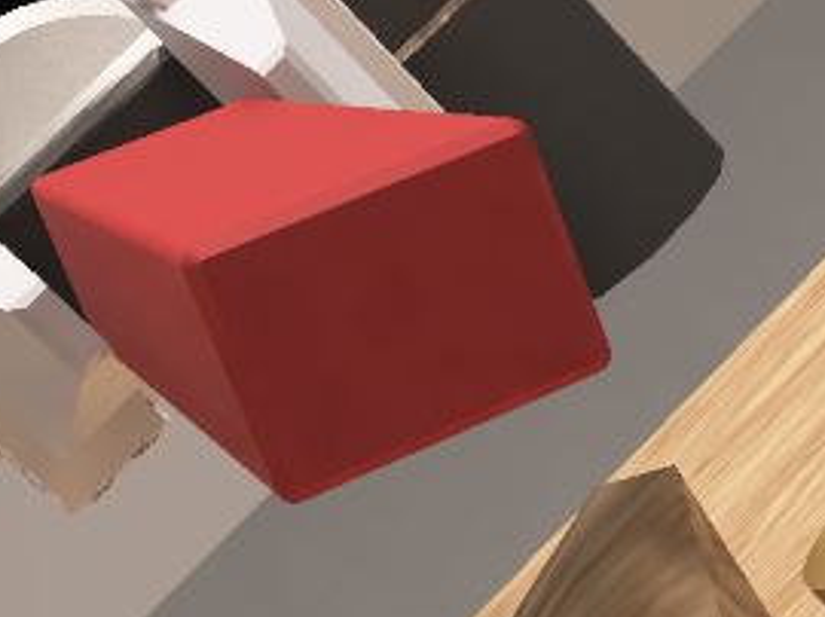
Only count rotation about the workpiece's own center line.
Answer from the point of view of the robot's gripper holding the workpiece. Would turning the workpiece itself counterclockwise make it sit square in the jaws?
No

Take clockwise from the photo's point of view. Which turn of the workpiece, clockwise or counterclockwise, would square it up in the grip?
Counterclockwise

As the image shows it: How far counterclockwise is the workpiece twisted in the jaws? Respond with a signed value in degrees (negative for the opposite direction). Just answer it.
-23
